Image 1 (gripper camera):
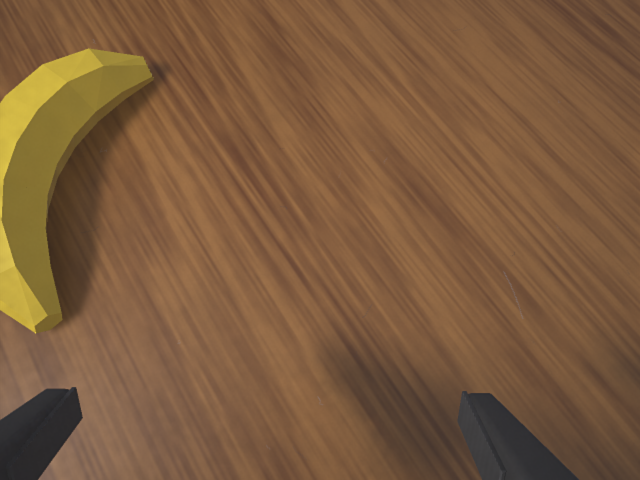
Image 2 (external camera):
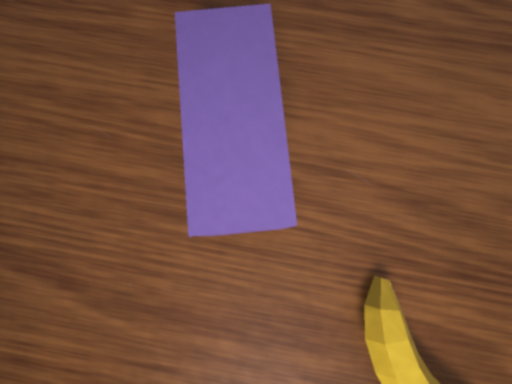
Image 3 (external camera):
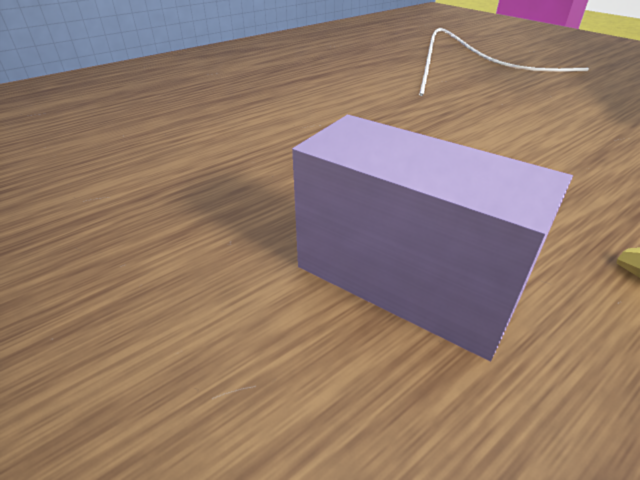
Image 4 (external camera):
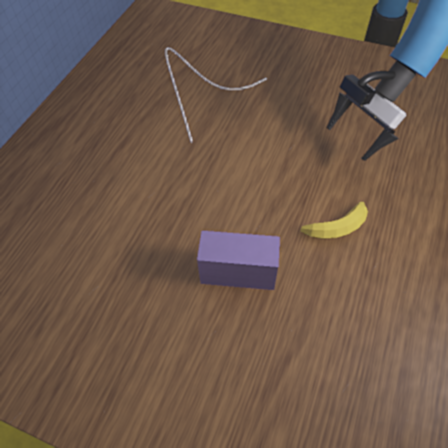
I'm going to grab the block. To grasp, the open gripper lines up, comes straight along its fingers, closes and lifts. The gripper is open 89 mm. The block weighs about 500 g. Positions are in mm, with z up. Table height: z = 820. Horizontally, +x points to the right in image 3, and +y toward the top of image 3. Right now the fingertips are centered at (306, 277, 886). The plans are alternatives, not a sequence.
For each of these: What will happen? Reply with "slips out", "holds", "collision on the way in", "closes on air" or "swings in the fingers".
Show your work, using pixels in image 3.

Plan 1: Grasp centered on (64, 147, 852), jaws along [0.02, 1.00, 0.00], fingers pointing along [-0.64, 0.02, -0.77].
Open fingertips: (549, 342) and (490, 221)
Their height above the table: 32 mm
Way in: clear.
The fingers overlap it by 28 mm from their tips.
They meet a corner or a slope.
That's too steep for friction to hold.
Answer: slips out

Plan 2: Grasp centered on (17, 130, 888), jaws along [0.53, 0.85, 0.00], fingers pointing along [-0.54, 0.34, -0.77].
Open fingertips: (402, 303) and (474, 191)
Their height above the table: 68 mm
Way in: a finger hits the block at (519, 176).
Answer: collision on the way in
